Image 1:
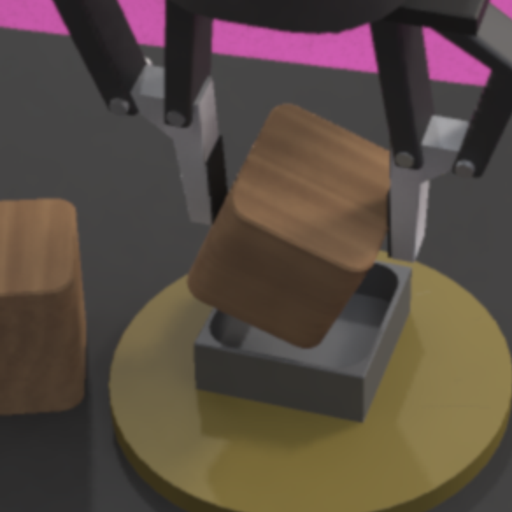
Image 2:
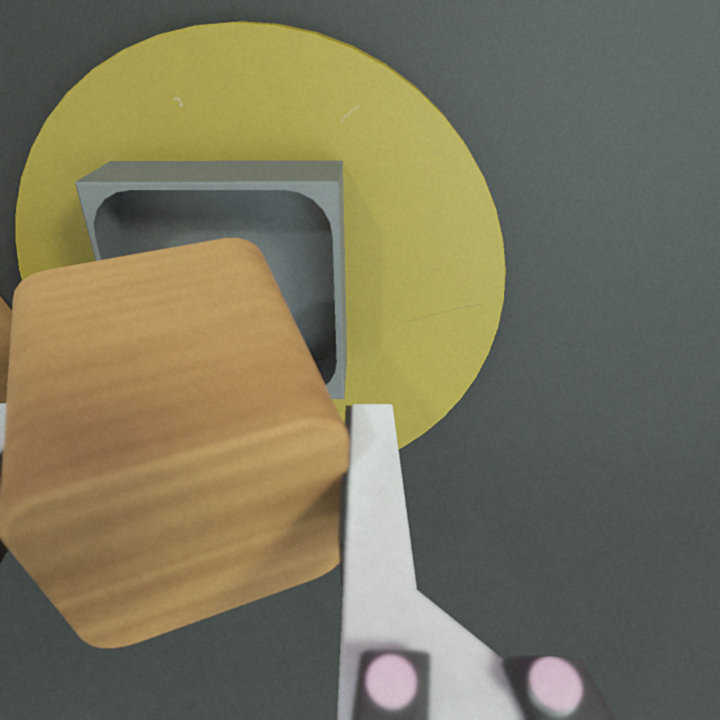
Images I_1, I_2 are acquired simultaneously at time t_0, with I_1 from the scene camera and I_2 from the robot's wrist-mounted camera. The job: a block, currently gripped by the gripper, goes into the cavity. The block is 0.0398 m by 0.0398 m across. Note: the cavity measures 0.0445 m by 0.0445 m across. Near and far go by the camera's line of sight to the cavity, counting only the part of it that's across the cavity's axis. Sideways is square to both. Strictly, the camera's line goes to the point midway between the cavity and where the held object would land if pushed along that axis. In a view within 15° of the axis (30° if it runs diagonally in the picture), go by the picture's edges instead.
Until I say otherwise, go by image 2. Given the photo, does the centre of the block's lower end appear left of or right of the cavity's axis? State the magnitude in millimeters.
Left, 5.6 mm
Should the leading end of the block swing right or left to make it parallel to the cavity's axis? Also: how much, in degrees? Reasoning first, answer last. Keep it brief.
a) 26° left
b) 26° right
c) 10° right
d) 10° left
Leading end at (164, 344)
30 mm back along its center line: (192, 472)
If it were straight, that would be at (97, 452)
The difference has a component of 93.7 px right
At about 7.2 px/mm, that's 93.7 / 7.2 = 13.0 mm
Its tail end leans asin(13.0 / 30) = 26° that way, so its leading end points left
Final answer: b
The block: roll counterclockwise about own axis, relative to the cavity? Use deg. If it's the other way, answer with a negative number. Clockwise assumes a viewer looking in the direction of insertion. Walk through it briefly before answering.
Across its leading end, its midline runs from (50, 369) to (267, 321)
Matched to the cavity, that would run from (50, 368) to (267, 321)
So it's rolled about 0°
Final answer: 0
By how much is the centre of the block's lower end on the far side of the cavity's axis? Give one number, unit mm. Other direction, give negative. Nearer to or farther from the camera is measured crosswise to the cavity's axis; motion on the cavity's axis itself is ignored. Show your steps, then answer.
Image 2: leading end at (164, 344), cavity at (223, 302)
Image 1: leading end at (273, 268), cavity at (305, 303)
Let g be the gap along the axis, d the offset away from image 2's camera, and s the offset to the right in image 2
s ≈ -5.6 mm
In image 2 it looks 11.6 mm out along the axis: 0.49 g + 0.87 d + 0.04 s = 11.6
In image 1 it looks 9.7 mm out along the axis: 0.75 g - 0.41 d - 0.51 s = 9.7
Solving: g = 12.7 mm, d = 6.5 mm
Final answer: 6.5
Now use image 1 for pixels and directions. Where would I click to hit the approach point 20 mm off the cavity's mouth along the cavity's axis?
(305, 247)
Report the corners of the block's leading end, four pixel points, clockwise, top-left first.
(235, 184), (360, 245), (314, 354), (182, 291)
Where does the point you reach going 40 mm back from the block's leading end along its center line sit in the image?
(318, 191)
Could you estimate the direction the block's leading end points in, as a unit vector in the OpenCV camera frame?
[-0.39, 0.55, 0.73]
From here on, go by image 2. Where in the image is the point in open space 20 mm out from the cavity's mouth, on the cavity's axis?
(196, 354)
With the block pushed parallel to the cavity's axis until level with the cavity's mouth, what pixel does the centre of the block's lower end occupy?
(183, 312)
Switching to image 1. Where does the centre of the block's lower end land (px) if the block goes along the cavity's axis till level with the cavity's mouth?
(274, 303)
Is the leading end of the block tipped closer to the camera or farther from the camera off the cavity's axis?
Farther
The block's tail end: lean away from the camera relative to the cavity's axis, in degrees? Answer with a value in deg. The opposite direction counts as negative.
-20
